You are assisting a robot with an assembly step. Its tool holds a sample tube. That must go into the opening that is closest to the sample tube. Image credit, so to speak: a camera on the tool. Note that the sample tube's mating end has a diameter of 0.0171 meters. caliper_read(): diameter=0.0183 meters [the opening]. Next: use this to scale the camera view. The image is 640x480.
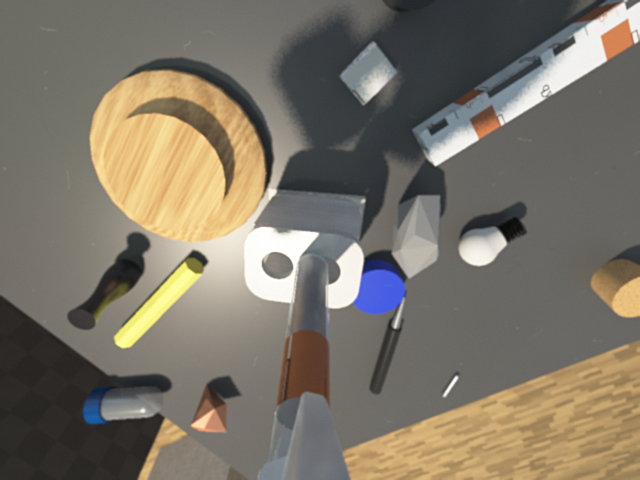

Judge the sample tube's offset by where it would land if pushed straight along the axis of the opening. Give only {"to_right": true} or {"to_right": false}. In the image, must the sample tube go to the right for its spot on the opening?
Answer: {"to_right": true}

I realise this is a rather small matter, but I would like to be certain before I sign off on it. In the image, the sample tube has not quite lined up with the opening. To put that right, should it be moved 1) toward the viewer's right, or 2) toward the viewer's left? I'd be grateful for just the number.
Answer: 1

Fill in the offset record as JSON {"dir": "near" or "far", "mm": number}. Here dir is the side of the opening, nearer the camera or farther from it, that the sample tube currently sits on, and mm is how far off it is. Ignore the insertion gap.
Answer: {"dir": "near", "mm": 2.5}

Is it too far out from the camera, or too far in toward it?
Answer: Too far in toward the camera, 2.5 mm.

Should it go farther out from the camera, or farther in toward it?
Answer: Farther out from the camera, 2.5 mm.

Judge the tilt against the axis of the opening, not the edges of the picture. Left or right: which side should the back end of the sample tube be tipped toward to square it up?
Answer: Left

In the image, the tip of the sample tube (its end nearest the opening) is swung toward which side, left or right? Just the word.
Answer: left
